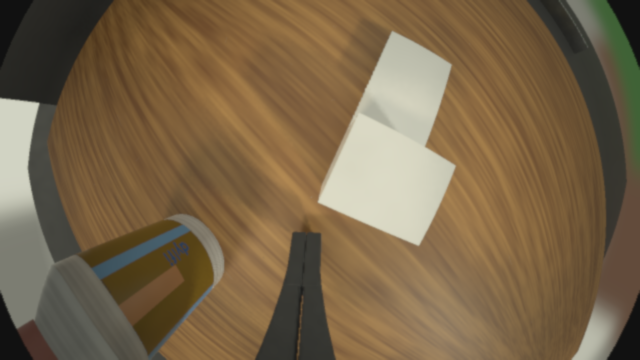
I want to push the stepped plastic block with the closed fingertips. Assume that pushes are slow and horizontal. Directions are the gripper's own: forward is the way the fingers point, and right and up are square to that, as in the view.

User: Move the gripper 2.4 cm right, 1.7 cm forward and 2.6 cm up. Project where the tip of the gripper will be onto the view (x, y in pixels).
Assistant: [355, 181]

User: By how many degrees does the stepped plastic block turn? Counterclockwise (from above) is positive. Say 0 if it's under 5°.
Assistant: 0
